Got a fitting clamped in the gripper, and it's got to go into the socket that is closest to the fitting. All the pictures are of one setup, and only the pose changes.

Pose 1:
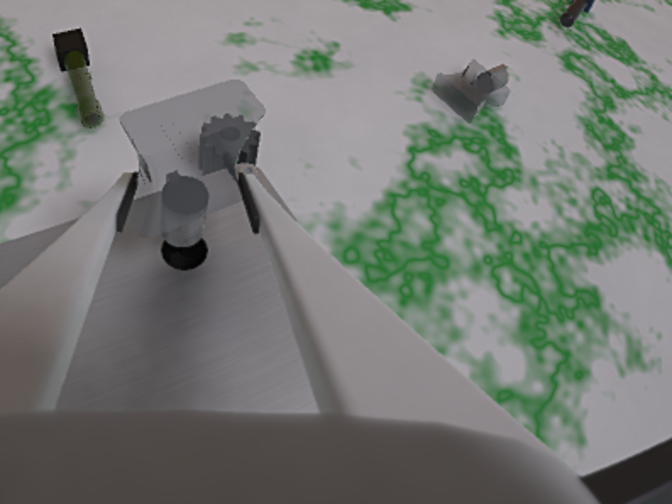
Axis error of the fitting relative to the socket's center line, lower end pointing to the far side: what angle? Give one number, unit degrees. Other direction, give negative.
2
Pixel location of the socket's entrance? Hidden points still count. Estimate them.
(184, 250)
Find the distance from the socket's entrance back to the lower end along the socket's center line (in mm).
8.6

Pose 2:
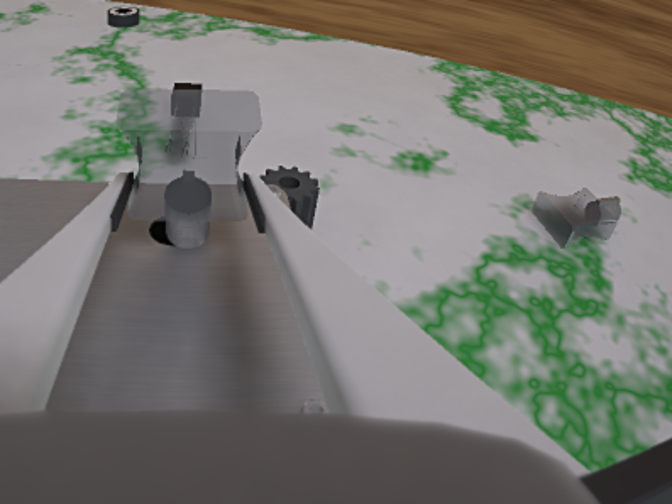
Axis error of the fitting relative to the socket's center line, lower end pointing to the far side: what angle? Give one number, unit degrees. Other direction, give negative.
16
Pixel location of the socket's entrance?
(172, 230)
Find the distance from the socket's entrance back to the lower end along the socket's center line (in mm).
2.3

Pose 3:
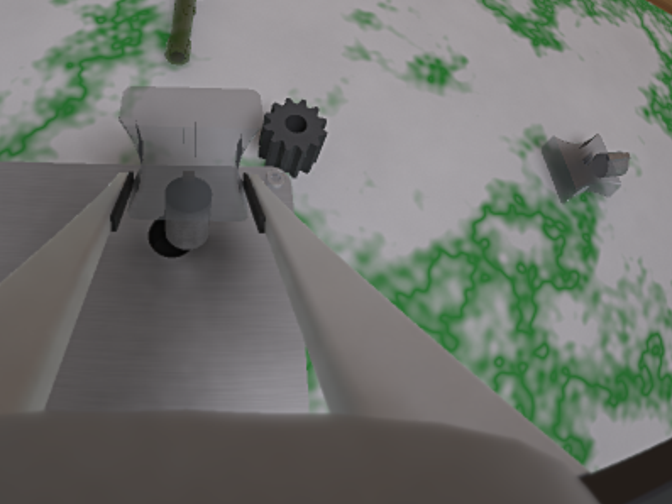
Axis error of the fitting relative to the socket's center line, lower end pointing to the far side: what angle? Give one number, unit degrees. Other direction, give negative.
-12
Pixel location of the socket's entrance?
(172, 235)
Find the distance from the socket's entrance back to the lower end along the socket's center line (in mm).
3.0

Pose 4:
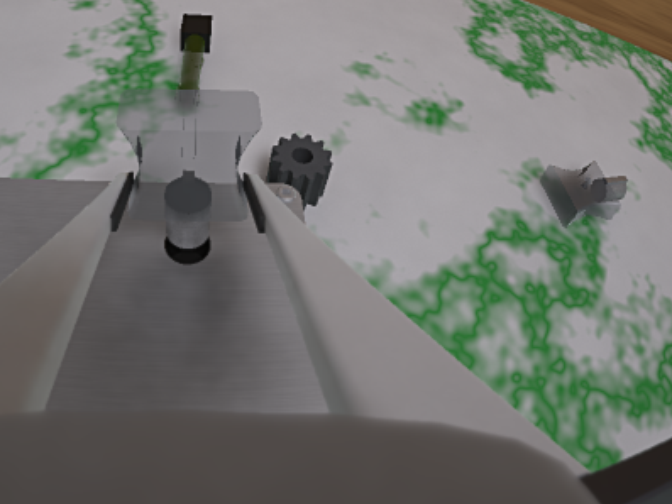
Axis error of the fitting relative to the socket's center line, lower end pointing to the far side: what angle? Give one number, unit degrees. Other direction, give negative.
0
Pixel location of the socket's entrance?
(187, 244)
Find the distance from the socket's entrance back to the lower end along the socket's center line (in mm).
7.5

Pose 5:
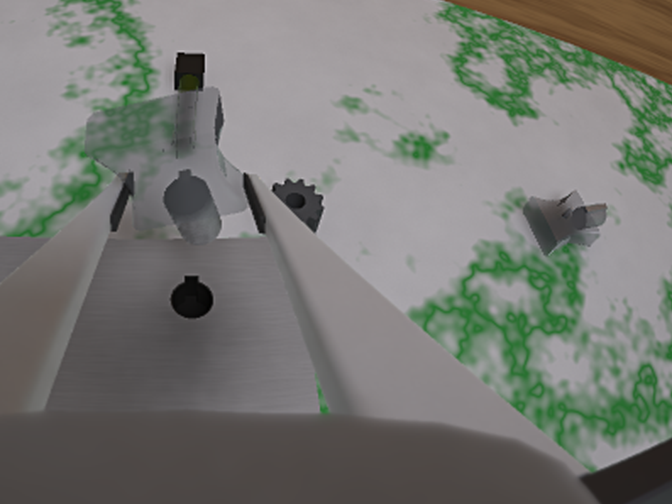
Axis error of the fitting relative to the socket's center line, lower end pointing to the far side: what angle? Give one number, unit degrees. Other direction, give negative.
5
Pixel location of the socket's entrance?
(192, 299)
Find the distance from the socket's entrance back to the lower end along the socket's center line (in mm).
31.5

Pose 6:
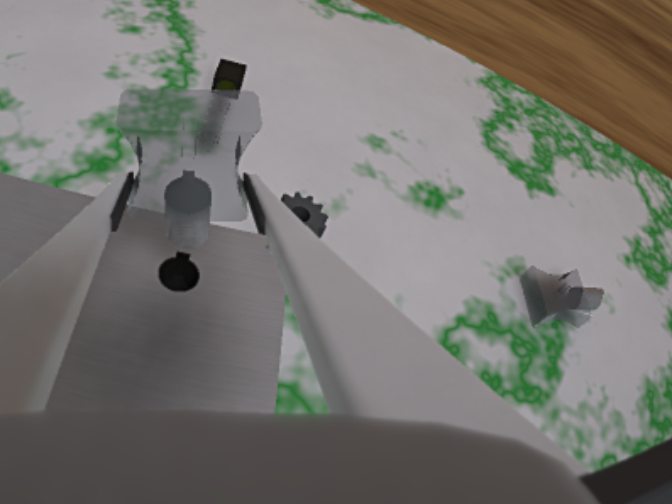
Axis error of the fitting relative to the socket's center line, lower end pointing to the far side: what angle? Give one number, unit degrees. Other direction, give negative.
3
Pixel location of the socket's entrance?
(178, 274)
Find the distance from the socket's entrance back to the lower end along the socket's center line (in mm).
30.6
